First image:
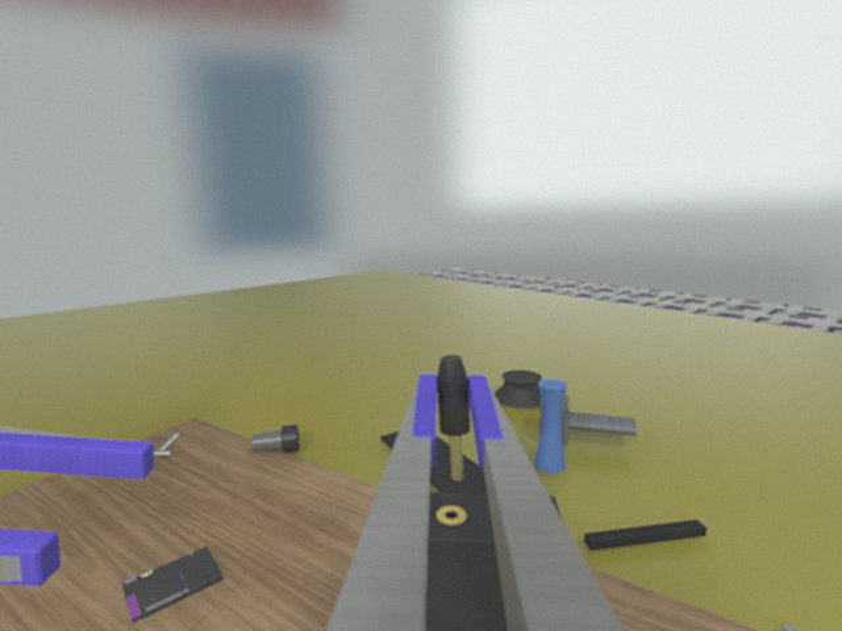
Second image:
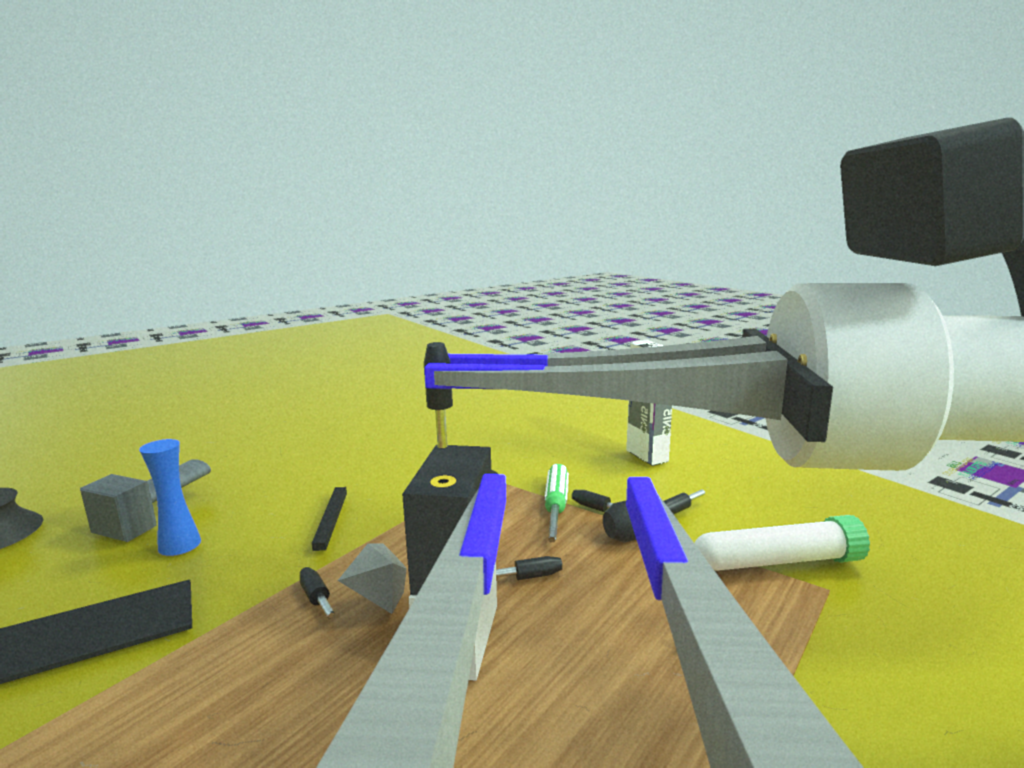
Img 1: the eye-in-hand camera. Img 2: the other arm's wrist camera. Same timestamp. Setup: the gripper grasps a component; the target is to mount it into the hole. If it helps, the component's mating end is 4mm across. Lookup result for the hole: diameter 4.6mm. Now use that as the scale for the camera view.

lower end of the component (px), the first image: [457, 478]
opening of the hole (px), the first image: [451, 515]
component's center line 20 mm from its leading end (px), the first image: [454, 423]
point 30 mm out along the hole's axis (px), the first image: [450, 434]
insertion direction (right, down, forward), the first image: [0.03, 0.98, 0.20]
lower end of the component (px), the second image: [442, 447]
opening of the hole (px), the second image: [443, 481]
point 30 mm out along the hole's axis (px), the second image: [439, 410]
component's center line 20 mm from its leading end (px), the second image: [439, 400]
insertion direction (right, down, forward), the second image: [0.02, 0.95, 0.30]
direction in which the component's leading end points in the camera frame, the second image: [0.02, 0.94, 0.34]
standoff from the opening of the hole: 14 mm
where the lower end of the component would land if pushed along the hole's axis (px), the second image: [444, 478]
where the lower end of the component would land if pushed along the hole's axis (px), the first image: [457, 515]
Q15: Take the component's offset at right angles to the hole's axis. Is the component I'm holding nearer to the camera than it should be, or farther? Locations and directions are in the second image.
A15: It's farther than it should be.
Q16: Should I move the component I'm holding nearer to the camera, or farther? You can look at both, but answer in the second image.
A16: I should move it nearer.
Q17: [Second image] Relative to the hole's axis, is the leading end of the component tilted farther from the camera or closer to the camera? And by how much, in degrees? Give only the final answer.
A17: 2° farther
